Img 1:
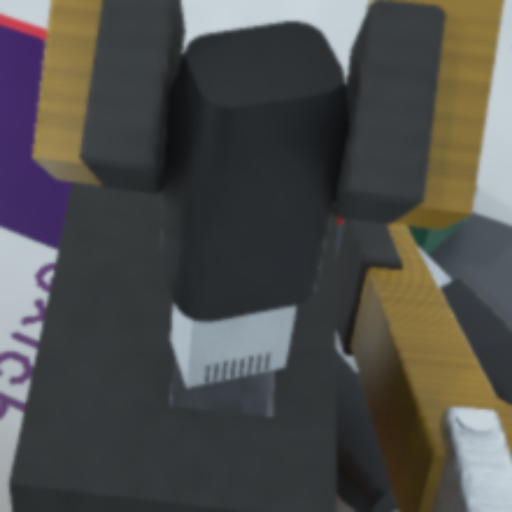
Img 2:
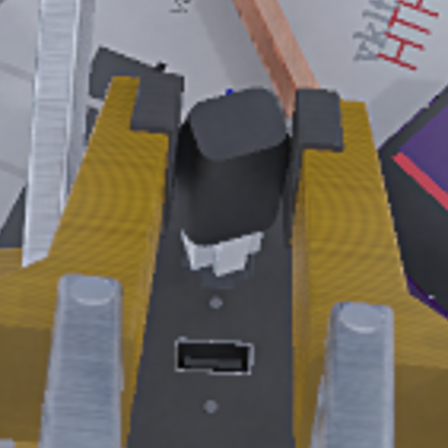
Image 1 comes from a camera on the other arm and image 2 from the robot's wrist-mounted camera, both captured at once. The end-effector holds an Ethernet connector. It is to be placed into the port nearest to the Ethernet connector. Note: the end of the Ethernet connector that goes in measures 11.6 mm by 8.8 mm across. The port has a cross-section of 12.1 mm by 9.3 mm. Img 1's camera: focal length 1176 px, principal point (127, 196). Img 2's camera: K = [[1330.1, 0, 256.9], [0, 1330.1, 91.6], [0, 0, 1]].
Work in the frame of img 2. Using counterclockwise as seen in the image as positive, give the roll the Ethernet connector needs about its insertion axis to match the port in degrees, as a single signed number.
-21
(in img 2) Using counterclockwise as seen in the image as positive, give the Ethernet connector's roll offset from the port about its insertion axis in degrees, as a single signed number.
21
